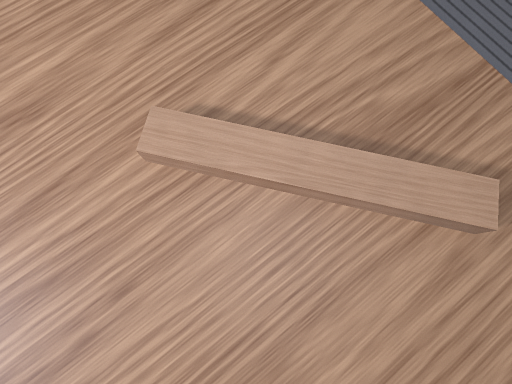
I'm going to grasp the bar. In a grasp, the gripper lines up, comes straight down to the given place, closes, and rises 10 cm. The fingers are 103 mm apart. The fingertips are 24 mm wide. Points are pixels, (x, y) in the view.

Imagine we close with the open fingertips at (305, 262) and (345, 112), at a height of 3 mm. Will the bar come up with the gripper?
Yes
